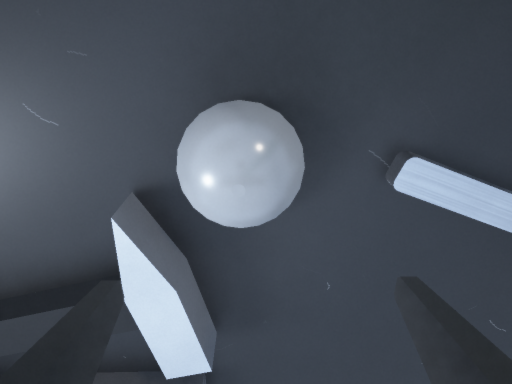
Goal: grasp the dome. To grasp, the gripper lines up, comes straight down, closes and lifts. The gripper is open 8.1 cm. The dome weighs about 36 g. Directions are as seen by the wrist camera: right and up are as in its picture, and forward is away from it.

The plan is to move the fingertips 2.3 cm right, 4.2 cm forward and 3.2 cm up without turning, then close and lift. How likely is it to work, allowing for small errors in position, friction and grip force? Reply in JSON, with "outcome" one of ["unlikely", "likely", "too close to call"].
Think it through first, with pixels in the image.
Open fingertips: (216, 184) and (406, 182)
Their height above the table: 2.2 cm
Way in: a finger hits the dome at (214, 188).
Answer: {"outcome": "unlikely"}
